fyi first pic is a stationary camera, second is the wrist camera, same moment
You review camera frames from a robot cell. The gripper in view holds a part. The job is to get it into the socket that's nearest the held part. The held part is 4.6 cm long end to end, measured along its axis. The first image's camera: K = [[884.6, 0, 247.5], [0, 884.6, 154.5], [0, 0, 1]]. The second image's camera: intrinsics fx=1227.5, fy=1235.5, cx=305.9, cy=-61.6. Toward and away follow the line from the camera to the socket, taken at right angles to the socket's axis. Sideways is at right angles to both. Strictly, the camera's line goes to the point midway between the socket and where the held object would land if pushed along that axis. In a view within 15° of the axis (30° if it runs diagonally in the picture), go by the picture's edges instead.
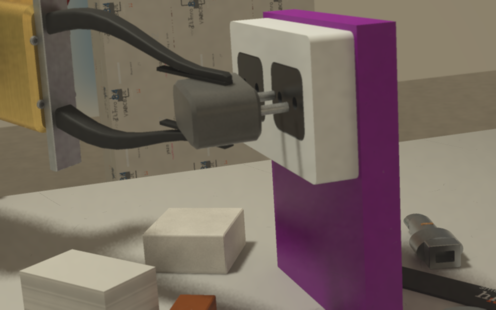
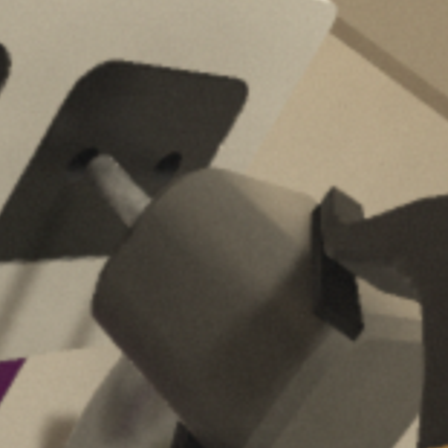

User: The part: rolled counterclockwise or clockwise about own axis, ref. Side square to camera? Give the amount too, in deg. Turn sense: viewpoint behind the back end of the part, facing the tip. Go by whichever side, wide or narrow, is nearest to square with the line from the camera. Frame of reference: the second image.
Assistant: Counterclockwise, 17 degrees

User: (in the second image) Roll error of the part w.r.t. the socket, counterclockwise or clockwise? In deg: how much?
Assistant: Clockwise, 8 degrees

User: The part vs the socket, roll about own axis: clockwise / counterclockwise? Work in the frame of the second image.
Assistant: Clockwise

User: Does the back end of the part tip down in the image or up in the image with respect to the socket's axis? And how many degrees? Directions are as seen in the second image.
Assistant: Down, 2 degrees

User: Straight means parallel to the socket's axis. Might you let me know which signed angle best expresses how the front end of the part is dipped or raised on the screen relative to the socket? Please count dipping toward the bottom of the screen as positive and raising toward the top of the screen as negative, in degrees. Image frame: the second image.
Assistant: -2°
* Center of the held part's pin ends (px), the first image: (281, 100)
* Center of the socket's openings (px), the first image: (287, 100)
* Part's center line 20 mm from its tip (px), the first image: (239, 106)
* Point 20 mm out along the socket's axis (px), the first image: (245, 105)
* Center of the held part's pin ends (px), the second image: (135, 176)
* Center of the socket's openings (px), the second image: (126, 166)
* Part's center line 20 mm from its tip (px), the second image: (226, 270)
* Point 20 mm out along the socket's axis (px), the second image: (221, 254)
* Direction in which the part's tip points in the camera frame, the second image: [-0.67, -0.50, 0.54]
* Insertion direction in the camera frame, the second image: [-0.70, -0.49, 0.52]
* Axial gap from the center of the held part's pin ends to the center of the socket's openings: 2.5 mm
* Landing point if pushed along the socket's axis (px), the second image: (124, 166)
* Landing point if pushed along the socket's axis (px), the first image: (286, 100)

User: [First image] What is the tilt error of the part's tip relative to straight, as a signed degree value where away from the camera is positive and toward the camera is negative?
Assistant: -2°
